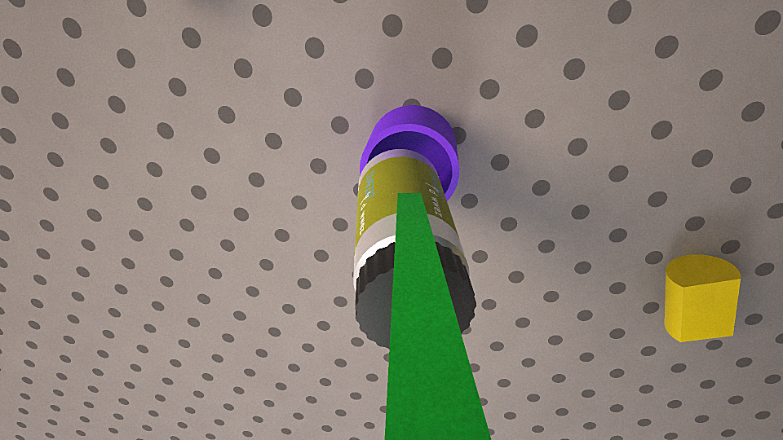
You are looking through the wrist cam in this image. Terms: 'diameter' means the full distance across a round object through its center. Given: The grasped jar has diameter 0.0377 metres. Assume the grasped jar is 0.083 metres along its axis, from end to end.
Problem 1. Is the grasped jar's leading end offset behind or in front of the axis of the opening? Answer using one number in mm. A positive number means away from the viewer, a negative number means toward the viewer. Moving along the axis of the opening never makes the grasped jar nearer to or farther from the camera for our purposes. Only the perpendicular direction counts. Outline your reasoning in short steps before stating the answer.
Leading end at (398,185), opening at (408,173)
Gap along the axis ≈ 4.1 mm
Pushed straight in, it lands at (399,181)
Its miss has a component of 10.1 px away from the viewer
Scale that way ≈ 1.93 px/mm
Offset = 10.1 / 1.93 = 5.2 mm
=> 5.2
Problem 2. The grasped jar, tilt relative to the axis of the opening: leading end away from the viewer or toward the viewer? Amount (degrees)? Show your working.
If it were straight, the grasped jar would be seen about 26° from end-on
It's seen about 27° from end-on
Its back end leans 27 - 26 = 1° away from the viewer, so its leading end points toward the viewer
=> toward, 1°
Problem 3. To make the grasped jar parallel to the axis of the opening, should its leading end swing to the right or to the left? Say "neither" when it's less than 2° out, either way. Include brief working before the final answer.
Leading end at (398,185)
10 mm back along its center line: (400,195)
If it were straight, that would be at (396,194)
The difference has a component of 3.2 px to the right
At about 2.23 px/mm, that's 3.2 / 2.23 = 1.4 mm
Its back end leans asin(1.4 / 10) = 8° that way, so its leading end points to the left
=> right
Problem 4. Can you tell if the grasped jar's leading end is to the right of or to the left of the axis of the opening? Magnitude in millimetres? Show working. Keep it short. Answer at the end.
Leading end at (398,185), opening at (408,173)
Gap along the axis ≈ 4.1 mm
Pushed straight in, it lands at (399,181)
Its miss has a component of 7.9 px to the left
Scale that way ≈ 2.1 px/mm
Offset = 7.9 / 2.1 = 3.8 mm
=> left, 3.8 mm
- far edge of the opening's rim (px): (402,209)
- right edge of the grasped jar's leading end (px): (433,188)
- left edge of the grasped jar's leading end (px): (363,181)
